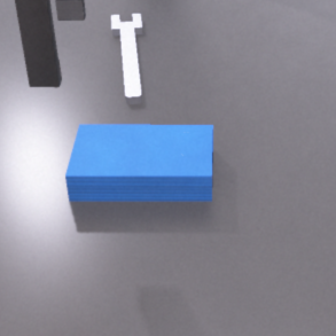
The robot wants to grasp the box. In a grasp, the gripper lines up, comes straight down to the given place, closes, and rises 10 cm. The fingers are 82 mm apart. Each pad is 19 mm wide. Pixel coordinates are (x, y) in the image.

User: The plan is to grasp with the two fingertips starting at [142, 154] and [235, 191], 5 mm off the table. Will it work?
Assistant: No.
